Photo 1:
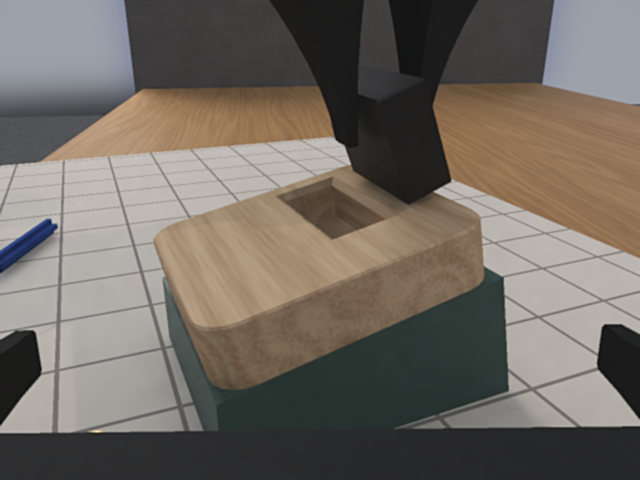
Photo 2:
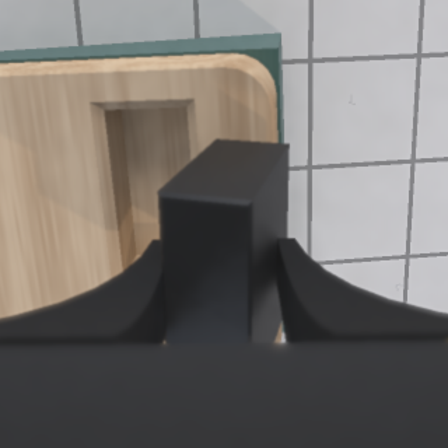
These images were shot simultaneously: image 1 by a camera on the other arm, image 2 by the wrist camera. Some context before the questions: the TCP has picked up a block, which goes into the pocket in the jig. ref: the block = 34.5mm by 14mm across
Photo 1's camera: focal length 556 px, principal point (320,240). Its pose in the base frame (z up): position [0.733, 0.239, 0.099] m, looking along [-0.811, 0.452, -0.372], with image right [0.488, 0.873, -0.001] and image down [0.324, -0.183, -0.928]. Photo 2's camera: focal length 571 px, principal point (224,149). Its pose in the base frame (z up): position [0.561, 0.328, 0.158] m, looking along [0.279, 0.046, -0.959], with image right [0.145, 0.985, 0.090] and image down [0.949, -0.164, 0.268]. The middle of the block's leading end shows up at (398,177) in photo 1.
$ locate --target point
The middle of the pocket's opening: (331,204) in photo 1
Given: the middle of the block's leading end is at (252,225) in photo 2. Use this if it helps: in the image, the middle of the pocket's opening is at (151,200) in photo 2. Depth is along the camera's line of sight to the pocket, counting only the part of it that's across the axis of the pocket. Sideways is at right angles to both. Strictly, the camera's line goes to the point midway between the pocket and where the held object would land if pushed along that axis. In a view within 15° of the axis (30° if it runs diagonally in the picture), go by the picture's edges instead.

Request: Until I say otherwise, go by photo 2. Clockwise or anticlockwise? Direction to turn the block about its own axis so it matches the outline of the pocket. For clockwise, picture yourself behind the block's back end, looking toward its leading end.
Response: anticlockwise
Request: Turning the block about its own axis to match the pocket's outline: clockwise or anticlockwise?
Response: anticlockwise
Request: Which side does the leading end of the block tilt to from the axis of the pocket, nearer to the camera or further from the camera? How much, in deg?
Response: 4 deg nearer
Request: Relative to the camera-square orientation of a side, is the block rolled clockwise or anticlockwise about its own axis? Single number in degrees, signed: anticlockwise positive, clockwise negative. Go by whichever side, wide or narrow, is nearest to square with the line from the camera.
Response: 27
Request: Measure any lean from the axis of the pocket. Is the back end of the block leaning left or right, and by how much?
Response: Left, 9°
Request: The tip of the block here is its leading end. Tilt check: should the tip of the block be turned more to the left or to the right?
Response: left
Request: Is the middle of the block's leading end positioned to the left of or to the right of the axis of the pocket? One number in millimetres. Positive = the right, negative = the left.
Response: 20.6
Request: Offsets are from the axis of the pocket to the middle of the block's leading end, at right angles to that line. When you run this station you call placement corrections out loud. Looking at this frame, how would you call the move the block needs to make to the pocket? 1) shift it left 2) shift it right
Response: 1
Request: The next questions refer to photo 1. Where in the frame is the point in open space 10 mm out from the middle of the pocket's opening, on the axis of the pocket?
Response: (325,172)
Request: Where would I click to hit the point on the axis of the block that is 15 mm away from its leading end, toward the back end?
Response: (384,131)
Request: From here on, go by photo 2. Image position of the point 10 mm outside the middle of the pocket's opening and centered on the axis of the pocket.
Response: (138,220)
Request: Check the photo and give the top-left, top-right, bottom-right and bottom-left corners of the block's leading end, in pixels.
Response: (220,141), (286,145), (283,304), (222,295)
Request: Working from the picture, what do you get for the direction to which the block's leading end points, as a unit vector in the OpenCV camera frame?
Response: [0.28, -0.28, 0.92]
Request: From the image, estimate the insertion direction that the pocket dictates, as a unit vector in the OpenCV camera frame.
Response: [0.11, -0.28, 0.95]
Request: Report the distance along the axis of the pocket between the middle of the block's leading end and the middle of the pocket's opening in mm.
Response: 2.9 mm
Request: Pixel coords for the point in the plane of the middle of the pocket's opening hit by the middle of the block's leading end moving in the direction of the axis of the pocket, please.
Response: (253,219)
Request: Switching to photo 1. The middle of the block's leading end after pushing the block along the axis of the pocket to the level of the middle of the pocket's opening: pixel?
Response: (400,186)
